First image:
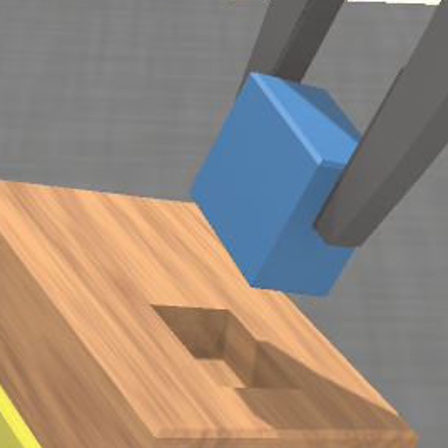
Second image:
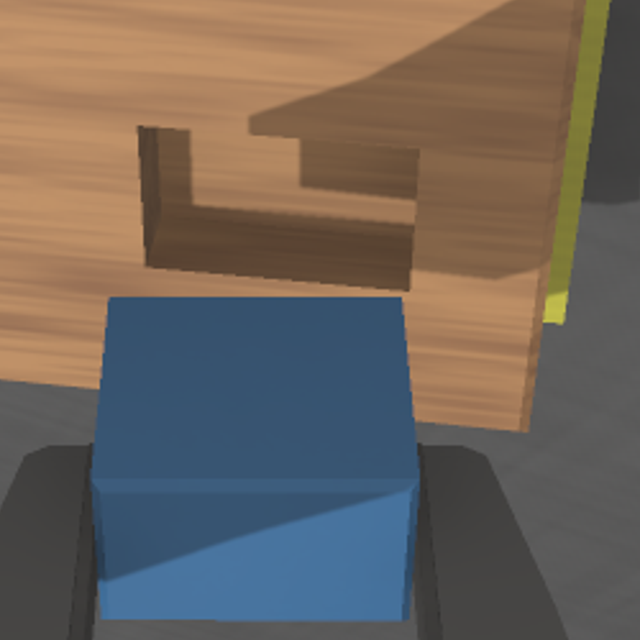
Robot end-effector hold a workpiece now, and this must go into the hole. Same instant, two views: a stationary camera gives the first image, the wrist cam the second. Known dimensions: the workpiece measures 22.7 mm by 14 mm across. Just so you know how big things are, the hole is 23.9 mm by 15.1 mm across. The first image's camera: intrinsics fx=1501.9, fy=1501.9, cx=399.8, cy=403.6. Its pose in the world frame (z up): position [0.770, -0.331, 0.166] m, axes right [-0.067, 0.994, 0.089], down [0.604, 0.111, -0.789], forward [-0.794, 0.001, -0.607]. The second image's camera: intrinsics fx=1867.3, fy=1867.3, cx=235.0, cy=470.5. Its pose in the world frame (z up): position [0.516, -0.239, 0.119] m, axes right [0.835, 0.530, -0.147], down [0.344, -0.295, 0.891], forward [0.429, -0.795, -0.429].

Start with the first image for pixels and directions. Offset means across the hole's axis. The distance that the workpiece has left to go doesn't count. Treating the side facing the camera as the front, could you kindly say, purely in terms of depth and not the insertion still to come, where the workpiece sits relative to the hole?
In front of it
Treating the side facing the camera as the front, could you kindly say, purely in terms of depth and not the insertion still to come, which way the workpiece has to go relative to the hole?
Toward the back
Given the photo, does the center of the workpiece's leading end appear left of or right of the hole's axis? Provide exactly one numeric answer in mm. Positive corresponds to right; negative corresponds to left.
-0.9
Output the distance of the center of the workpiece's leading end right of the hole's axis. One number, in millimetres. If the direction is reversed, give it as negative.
-0.9
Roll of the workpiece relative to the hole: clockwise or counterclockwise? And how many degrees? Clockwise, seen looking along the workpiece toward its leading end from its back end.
0°
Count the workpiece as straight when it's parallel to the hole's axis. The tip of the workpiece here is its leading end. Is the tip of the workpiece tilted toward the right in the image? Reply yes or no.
no
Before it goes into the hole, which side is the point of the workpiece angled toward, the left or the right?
It's angled toward the left.
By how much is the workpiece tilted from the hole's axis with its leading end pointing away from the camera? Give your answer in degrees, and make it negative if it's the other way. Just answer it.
+5
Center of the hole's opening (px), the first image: (224, 346)
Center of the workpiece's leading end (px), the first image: (255, 246)
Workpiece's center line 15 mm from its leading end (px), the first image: (300, 165)
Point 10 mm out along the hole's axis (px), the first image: (245, 290)
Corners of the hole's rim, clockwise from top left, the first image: (149, 304), (229, 309), (300, 389), (218, 387)
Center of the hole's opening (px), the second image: (276, 210)
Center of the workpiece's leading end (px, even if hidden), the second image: (255, 362)
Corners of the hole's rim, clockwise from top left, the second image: (137, 125), (419, 148), (410, 291), (145, 267)
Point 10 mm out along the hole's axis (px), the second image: (259, 282)
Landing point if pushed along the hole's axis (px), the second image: (286, 228)
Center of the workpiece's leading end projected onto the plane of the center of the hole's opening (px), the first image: (217, 348)
